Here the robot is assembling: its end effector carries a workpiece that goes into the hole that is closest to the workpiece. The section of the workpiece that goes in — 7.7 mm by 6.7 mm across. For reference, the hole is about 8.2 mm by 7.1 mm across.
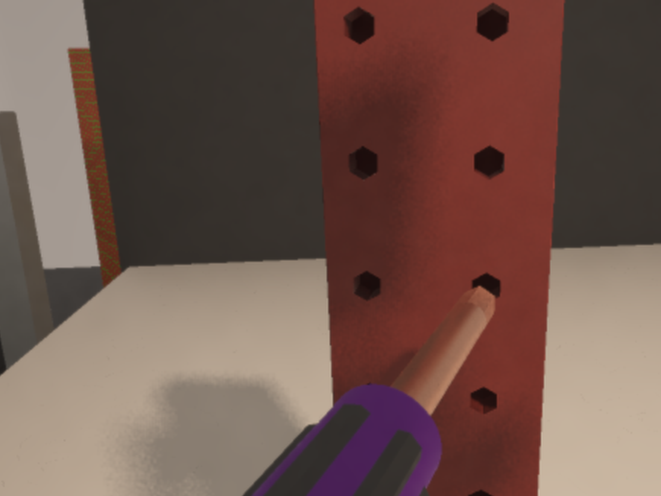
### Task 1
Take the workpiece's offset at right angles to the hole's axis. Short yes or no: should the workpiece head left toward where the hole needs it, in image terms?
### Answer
No
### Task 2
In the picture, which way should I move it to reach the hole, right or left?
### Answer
right
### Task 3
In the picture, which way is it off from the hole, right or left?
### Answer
left
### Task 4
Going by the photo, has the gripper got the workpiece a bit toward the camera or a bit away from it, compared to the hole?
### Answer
A bit toward the camera, 3.2 mm.
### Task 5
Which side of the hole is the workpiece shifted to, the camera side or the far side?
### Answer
The camera side, 3.2 mm.
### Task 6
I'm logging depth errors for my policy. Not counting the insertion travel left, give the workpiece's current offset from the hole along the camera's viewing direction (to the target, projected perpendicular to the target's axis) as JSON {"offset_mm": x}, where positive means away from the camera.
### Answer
{"offset_mm": -3.2}
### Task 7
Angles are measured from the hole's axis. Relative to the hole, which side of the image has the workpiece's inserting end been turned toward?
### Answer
Right
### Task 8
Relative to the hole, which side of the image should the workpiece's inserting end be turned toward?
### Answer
Left
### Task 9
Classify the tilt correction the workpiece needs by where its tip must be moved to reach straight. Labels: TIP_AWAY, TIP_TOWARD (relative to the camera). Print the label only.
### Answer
TIP_AWAY
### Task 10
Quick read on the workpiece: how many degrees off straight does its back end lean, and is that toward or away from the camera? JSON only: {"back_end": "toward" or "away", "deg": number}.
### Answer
{"back_end": "away", "deg": 4}
